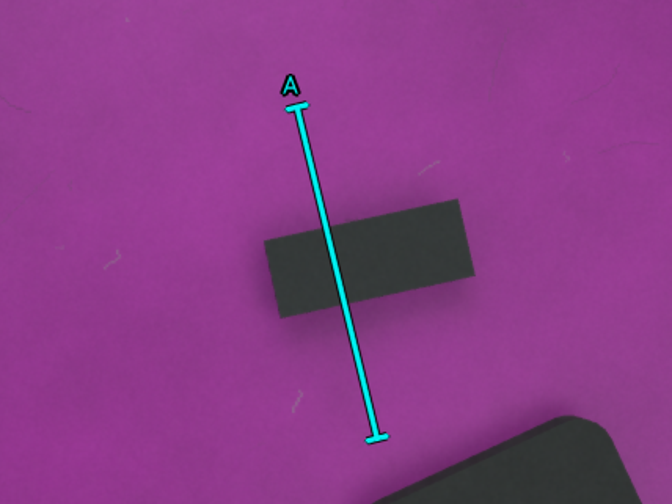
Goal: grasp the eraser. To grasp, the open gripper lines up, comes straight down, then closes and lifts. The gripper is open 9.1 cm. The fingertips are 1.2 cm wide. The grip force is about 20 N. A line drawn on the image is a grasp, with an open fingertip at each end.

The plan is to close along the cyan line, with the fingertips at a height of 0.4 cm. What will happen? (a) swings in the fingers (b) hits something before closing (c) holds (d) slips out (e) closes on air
c
